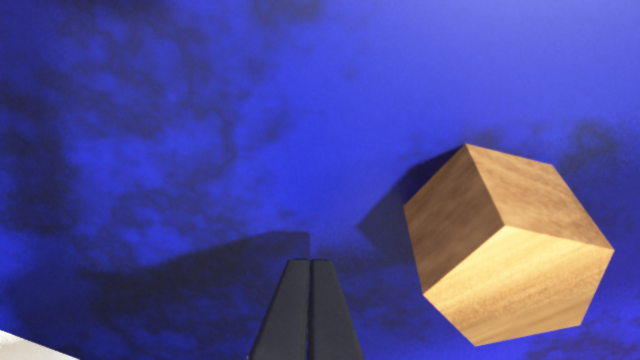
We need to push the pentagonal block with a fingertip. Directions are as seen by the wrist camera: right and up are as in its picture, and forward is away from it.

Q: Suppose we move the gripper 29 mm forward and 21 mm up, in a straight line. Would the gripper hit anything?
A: Yes.

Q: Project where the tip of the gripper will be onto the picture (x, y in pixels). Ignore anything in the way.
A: (312, 193)

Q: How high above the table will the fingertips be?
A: -21 mm
